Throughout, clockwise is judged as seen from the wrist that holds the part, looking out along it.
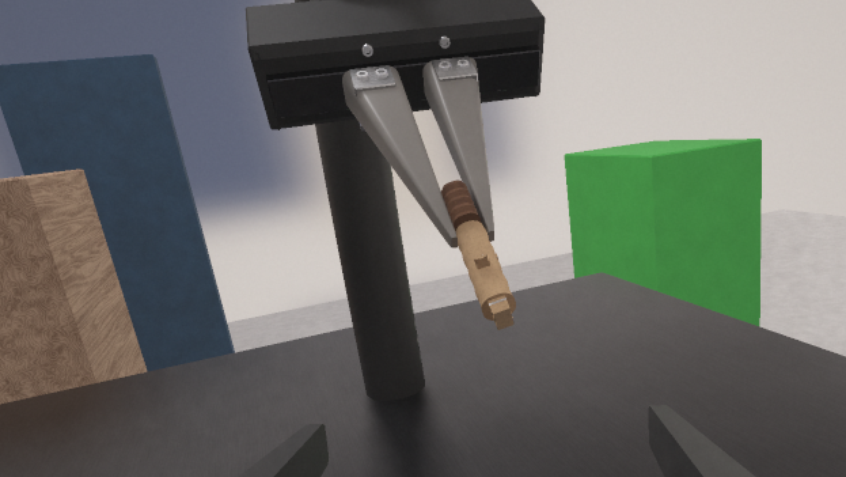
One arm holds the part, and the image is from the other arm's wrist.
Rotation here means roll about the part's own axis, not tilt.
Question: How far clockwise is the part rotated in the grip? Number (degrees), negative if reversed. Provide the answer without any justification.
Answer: +12
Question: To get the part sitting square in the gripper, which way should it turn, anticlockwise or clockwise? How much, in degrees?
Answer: anticlockwise, 12 deg
